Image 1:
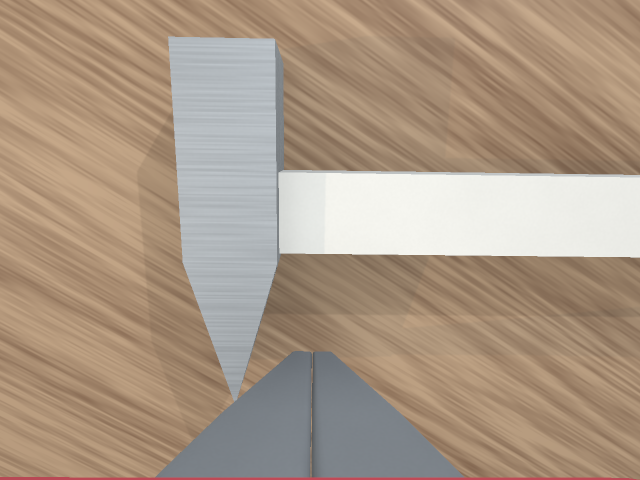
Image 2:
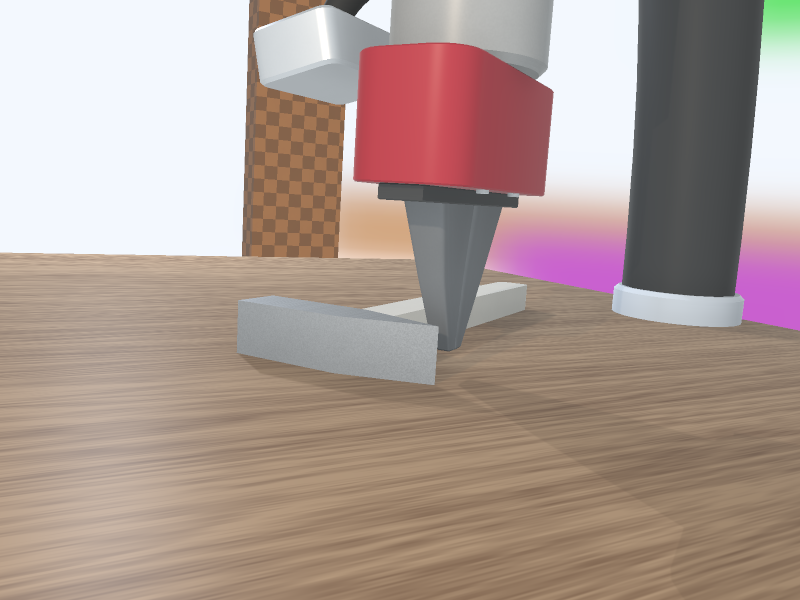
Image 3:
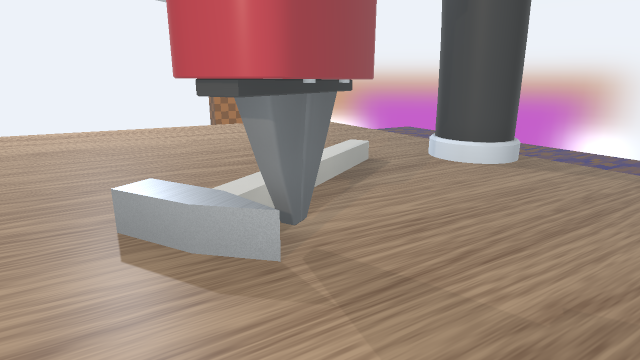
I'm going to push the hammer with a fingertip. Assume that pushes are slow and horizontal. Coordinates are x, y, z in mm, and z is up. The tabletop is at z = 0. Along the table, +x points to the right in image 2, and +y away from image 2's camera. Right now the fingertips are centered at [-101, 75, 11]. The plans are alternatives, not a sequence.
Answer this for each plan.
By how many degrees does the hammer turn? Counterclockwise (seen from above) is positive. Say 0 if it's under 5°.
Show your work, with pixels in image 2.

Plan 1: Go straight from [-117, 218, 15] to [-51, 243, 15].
Center of mass: [344, 331]
Path: [406, 292] to [505, 293]
Looking along the push, its line passes 104 mm left of the center of mass.
Pushing on the left turns it clockwise.
Answer: -7

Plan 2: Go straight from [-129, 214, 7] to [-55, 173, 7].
Center of mass: [344, 331]
Path: [387, 304] to [515, 322]
Looking along the push, its line passes 112 mm left of the center of mass.
Pushing on the left turns it clockwise.
Answer: -25

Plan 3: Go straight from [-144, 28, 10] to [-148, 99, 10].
Center of mass: [344, 331]
Path: [334, 370] to [340, 332]
Looking along the push, its line passes 1 mm left of the center of mass.
That leaves almost no lever to turn it.
Answer: 0

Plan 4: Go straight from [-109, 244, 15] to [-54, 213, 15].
Center of mass: [344, 331]
Path: [418, 287] to [507, 299]
Looking along the push, its line passes 148 mm left of the center of mass.
Pushing on the left turns it clockwise.
Answer: -13

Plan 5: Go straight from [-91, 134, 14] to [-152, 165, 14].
Center of mass: [344, 331]
Path: [459, 318] to [345, 302]
Looking along the push, its line passes 60 mm right of the center of mass.
Pushing on the right turns it counterclockwise.
Answer: 40
